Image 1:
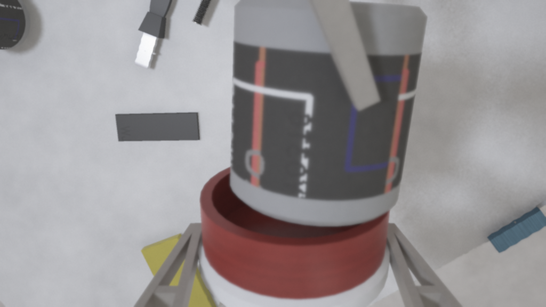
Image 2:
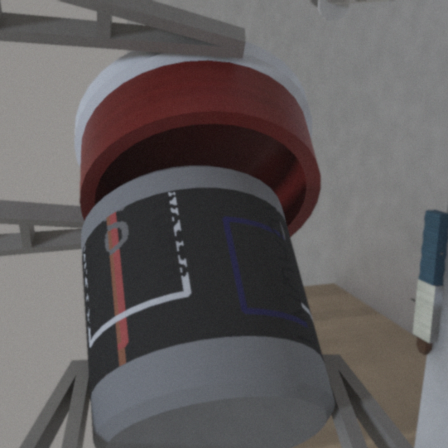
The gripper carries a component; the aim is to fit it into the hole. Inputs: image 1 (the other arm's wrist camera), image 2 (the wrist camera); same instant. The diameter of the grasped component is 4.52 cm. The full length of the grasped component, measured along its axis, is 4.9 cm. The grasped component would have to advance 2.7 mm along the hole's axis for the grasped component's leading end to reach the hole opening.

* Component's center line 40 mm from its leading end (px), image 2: (209, 394)
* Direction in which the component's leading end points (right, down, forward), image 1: [-0.05, 0.95, 0.32]
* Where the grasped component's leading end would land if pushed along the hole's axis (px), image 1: (312, 198)
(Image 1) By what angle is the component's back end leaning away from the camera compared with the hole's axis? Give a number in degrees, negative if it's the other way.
3.9
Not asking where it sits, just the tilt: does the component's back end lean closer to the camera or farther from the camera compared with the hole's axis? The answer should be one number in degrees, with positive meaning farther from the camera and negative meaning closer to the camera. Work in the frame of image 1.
3.9
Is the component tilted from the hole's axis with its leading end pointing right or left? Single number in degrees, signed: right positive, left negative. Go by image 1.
-2.8
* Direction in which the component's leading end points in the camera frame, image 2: [-0.14, -0.82, 0.55]
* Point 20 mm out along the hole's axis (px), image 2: (210, 276)
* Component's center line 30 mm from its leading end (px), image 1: (322, 80)
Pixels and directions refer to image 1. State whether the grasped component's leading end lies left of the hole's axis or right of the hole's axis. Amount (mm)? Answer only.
Right, 5 mm
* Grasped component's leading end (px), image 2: (181, 225)
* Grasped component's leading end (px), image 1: (312, 190)
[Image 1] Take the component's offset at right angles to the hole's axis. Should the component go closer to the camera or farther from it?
Farther
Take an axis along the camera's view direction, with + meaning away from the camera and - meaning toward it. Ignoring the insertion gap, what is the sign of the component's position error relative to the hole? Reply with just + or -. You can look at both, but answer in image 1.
-
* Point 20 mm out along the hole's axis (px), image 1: (295, 125)
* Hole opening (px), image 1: (294, 191)
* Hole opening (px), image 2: (201, 202)
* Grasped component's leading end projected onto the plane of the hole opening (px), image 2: (180, 216)
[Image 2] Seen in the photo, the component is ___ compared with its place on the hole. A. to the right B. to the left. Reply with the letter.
B
